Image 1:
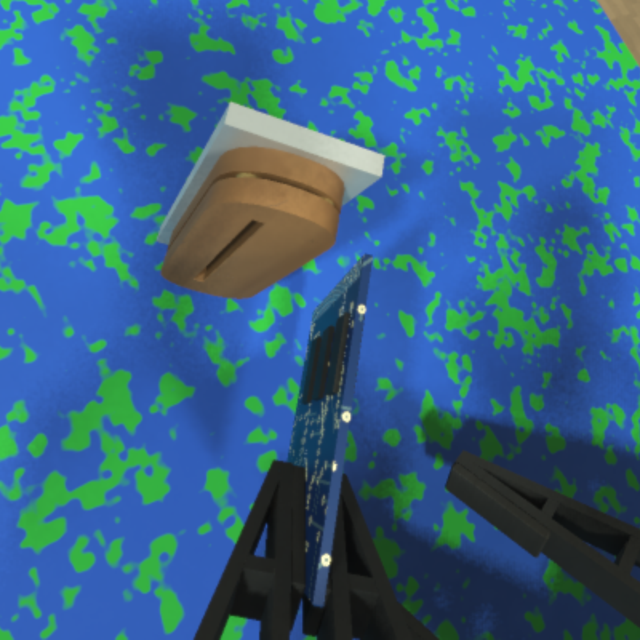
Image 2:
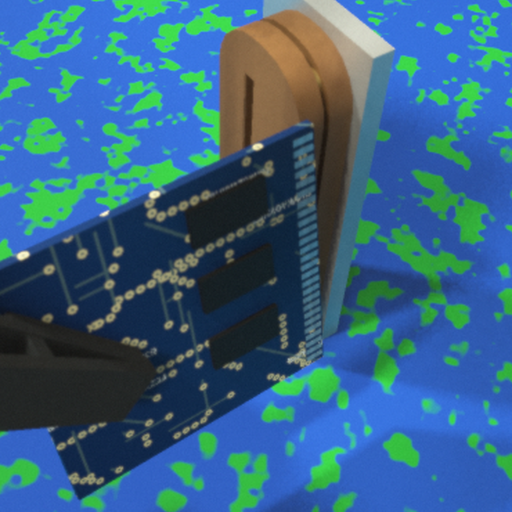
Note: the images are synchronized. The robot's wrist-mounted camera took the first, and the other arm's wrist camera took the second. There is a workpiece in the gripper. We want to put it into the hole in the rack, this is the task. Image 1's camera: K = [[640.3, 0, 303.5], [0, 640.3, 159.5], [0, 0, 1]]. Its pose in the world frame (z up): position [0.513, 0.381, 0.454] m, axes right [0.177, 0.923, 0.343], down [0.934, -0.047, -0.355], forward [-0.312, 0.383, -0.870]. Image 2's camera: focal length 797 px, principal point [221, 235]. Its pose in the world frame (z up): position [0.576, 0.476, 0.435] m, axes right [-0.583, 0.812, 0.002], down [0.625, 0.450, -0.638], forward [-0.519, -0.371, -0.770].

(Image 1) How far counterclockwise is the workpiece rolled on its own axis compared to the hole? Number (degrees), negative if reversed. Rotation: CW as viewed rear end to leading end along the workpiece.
+11
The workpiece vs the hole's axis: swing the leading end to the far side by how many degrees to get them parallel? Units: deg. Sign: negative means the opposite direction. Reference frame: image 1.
+1
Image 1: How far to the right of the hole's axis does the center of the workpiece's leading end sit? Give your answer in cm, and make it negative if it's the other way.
+2.55
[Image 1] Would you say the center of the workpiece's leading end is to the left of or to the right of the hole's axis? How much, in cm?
Right, 2.55 cm
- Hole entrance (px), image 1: [223, 256]
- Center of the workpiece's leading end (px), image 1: [338, 287]
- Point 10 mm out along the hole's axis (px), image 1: [212, 301]
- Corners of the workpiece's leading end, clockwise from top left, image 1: [363, 254], [372, 256], [320, 310], [313, 309]
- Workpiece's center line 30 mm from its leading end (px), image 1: [313, 436]
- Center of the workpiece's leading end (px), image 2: [316, 252]
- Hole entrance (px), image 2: [245, 187]
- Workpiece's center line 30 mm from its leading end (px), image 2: [166, 332]
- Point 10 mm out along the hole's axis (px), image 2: [201, 207]
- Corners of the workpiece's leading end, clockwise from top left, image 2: [308, 122], [314, 127], [323, 353], [318, 348]
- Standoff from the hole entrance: 0.15 cm
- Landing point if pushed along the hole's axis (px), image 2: [323, 248]
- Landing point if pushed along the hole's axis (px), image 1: [339, 280]
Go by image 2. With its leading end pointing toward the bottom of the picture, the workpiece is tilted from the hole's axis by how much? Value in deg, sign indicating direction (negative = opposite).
-1
